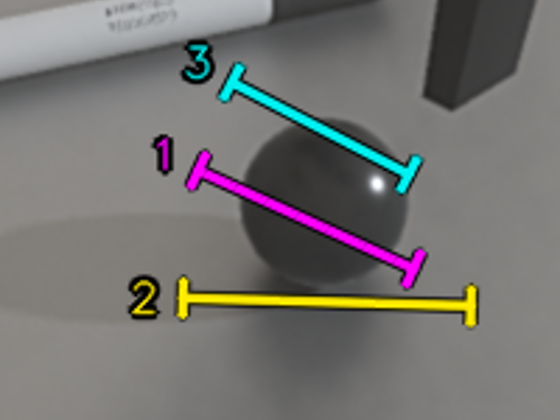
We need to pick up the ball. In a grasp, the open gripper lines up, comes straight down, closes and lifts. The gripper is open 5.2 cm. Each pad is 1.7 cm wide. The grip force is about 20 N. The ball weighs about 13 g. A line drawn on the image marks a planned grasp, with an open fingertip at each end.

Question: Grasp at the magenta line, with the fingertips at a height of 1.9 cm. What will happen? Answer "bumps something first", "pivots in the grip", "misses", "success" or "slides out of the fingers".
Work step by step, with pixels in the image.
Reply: Open fingertips: [198, 170] and [413, 268]
Way in: clear.
The fingers overlap it by 1.6 cm from their tips.
Width at the pads: 3.4 cm
Once gripped, the pads press on it about 10° from head-on.
Weight: about 13 g
Center of mass: [323, 202], 0.8 cm horizontally from the middle of where it's gripped
The pads can hold that.
Answer: success
